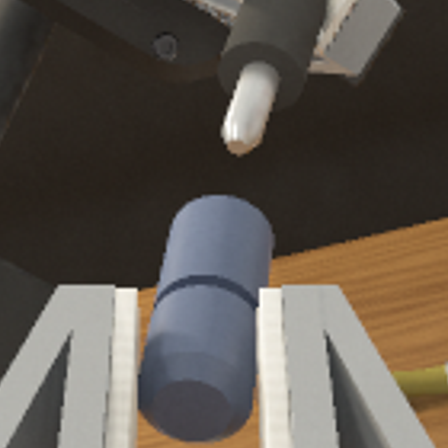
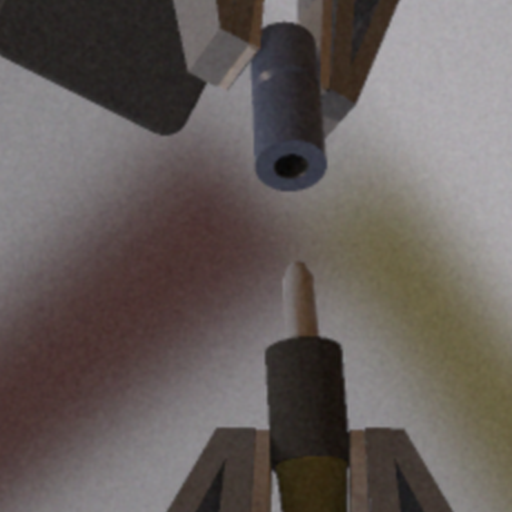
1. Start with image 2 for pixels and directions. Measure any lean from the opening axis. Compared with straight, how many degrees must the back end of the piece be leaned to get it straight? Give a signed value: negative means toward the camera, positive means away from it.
-12.5°
